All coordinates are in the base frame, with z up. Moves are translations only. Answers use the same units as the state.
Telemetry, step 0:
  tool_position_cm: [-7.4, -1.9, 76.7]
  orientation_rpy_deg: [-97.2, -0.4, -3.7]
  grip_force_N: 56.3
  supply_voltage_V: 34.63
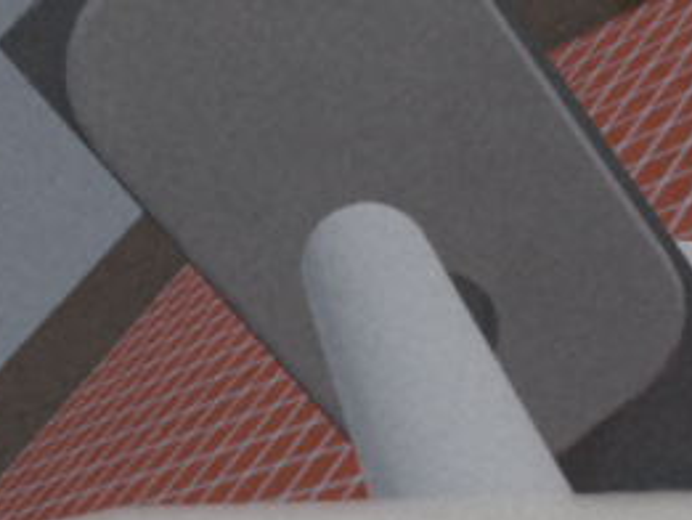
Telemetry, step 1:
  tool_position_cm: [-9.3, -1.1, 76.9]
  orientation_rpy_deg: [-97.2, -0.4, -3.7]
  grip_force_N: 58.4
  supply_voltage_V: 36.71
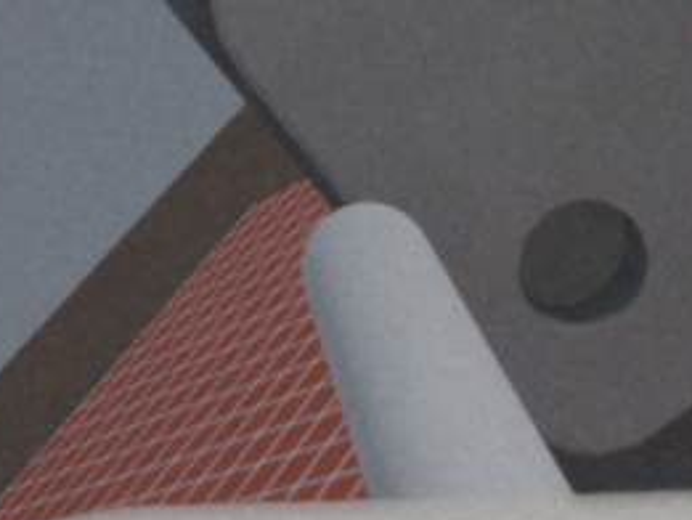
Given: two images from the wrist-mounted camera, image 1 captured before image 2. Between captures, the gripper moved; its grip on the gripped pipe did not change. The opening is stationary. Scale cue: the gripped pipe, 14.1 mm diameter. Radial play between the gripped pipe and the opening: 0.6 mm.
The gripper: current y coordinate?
-1.1 cm
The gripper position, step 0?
[-7.4, -1.9, 76.7]
